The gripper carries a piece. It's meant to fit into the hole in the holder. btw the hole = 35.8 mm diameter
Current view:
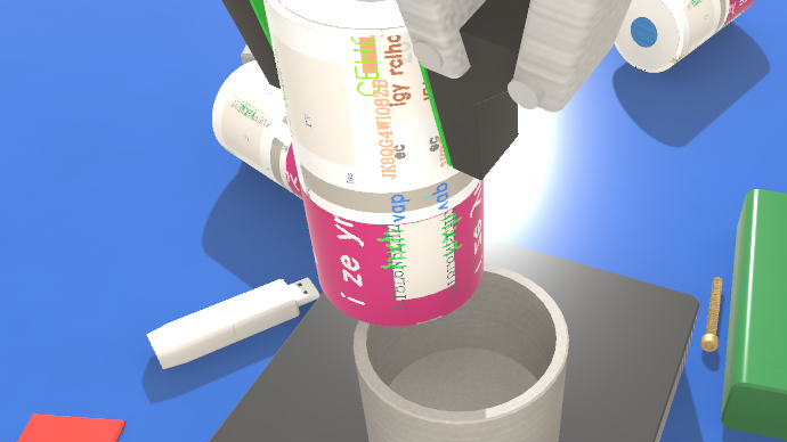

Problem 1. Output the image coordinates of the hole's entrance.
[462, 335]
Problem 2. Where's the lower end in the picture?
[402, 267]
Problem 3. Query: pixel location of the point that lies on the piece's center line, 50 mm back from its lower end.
[380, 44]
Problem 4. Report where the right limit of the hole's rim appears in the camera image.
[555, 328]
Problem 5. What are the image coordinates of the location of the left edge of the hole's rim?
[366, 341]
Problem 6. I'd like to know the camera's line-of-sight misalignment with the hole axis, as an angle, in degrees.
41°
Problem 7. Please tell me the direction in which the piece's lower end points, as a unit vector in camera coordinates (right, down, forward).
[-0.05, 0.68, 0.73]
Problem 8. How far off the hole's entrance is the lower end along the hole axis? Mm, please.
0.1 mm
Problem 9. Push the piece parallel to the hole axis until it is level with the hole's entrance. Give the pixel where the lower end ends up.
[402, 267]
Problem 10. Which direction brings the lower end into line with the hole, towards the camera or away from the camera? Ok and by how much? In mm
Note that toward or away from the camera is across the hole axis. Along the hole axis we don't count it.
Towards, 19.3 mm
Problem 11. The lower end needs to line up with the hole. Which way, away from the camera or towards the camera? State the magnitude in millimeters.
Towards, 19.3 mm
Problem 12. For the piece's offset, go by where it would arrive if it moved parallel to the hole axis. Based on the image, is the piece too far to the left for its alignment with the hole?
Yes
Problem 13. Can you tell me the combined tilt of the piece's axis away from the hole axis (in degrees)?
0°
